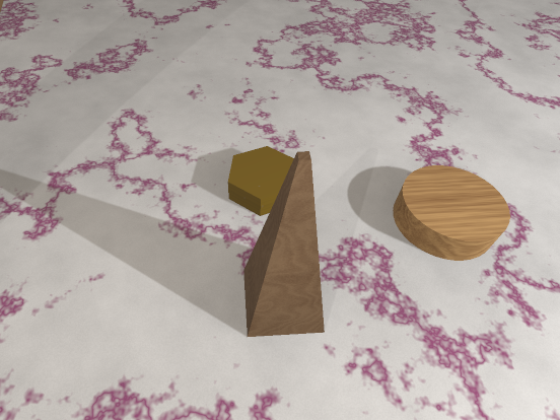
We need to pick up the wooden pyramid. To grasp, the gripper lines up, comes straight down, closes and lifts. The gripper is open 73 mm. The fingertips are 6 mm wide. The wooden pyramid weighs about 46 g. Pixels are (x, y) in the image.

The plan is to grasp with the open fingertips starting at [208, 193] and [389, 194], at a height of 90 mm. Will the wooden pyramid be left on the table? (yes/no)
no
